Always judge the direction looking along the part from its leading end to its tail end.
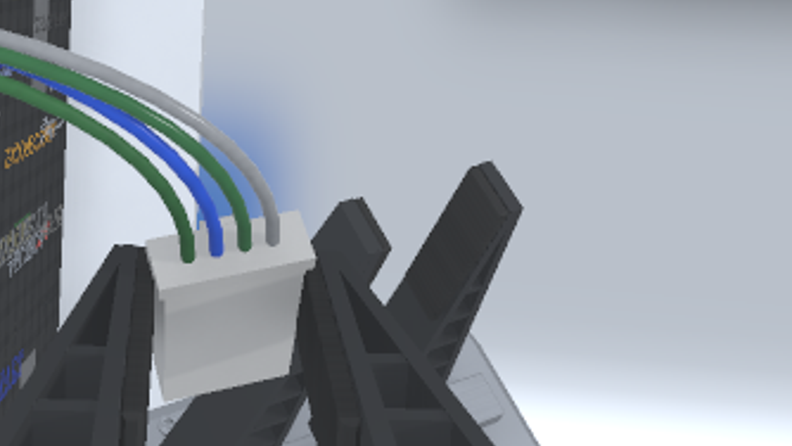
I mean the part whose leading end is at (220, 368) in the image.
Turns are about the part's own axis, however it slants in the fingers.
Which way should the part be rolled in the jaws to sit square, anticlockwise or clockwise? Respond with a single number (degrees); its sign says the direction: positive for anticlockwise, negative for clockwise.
15
